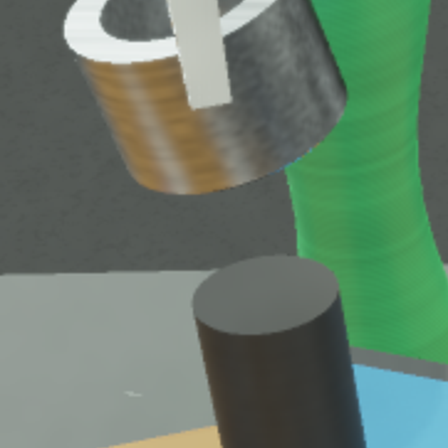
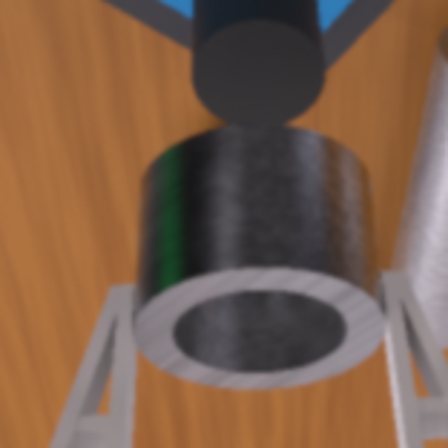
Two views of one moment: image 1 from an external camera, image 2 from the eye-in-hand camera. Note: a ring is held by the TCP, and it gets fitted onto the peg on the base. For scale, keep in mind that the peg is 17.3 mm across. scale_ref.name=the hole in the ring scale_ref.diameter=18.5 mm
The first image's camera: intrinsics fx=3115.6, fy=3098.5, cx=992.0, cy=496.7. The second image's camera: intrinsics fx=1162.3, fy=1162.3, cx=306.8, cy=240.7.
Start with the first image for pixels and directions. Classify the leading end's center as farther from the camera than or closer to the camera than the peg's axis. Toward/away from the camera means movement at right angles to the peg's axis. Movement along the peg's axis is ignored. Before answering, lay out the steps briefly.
The first image: leading end at (237, 127), peg at (265, 294)
The second image: leading end at (256, 194), peg at (258, 76)
Let g be the gap along the axis, d the offset away from the first image's camera, and s the offset to the right in the first image
s ≈ 0.4 mm
In the first image it looks 19.5 mm out along the axis: 0.85 g + 0.53 d = 19.5
In the second image it looks -0.9 mm across the axis (right is positive): -1.0 d + 0.06 s = -0.9
Solving: g = 22.4 mm, d = 0.9 mm
=> Farther

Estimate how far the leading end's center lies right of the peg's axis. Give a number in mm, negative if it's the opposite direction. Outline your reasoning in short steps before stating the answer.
Leading end at (237, 127), peg at (265, 294)
Gap along the axis ≈ 22.4 mm
Pushed straight on, it lands at (268, 289)
Its miss has a component of 3.4 px right
Scale that way ≈ 8.58 px/mm
Offset = 3.4 / 8.58 = 0.4 mm
=> 0.4

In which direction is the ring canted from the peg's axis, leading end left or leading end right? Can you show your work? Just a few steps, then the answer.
Leading end at (237, 127)
10 mm back along its center line: (205, 55)
If it were straight, that would be at (223, 50)
The difference has a component of 17.9 px left
At about 9.06 px/mm, that's 17.9 / 9.06 = 2.0 mm
Its rear end leans asin(2.0 / 10) = 12° that way, so its leading end points right
=> Right
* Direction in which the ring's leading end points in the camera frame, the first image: [0.21, 0.74, 0.64]
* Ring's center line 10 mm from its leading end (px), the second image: (258, 269)
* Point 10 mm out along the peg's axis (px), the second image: (261, 127)
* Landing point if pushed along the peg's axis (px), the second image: (251, 74)
